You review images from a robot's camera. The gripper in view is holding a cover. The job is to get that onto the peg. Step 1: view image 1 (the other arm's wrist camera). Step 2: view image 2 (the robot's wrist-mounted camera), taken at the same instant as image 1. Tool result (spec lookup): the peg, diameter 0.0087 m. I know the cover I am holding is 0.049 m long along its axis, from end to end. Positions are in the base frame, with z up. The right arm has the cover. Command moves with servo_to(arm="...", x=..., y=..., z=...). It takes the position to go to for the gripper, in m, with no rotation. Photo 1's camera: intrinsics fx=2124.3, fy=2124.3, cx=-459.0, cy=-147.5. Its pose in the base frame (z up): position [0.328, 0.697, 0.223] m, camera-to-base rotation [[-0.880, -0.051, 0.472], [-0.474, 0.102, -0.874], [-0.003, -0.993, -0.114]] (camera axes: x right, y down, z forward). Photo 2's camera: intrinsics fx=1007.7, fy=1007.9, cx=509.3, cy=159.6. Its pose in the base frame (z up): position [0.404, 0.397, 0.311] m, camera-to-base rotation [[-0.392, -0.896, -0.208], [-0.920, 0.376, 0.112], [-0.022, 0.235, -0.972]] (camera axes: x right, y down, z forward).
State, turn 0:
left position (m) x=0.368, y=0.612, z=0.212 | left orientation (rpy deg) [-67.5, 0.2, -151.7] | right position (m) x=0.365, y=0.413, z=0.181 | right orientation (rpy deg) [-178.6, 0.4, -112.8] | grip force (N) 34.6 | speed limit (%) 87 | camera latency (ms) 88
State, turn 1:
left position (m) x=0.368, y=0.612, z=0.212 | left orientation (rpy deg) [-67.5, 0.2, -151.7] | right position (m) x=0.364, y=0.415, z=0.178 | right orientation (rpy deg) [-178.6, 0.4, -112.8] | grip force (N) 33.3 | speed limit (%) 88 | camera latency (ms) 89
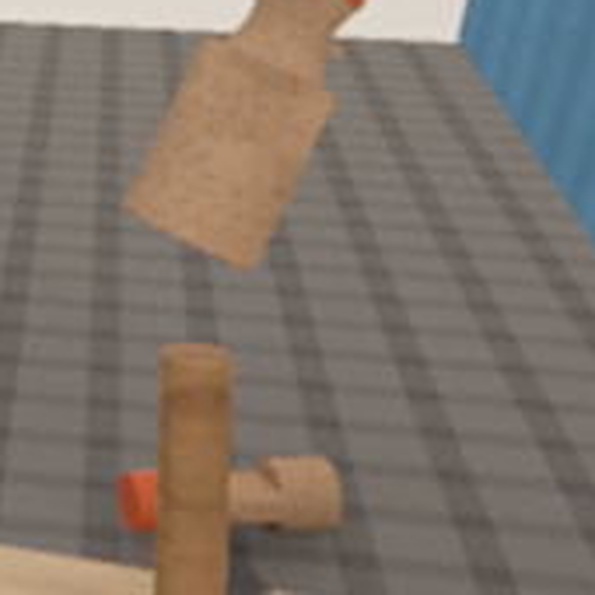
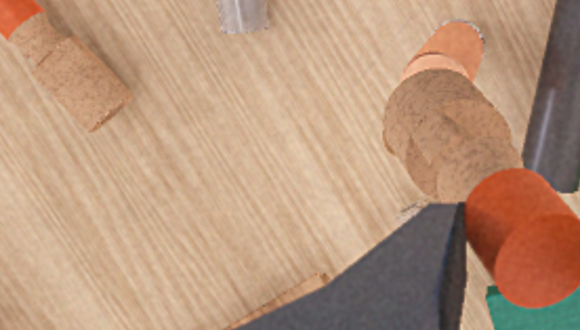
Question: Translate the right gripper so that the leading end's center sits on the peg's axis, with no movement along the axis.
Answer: servo_to(arm="right", x=0.361, y=0.423, z=0.178)
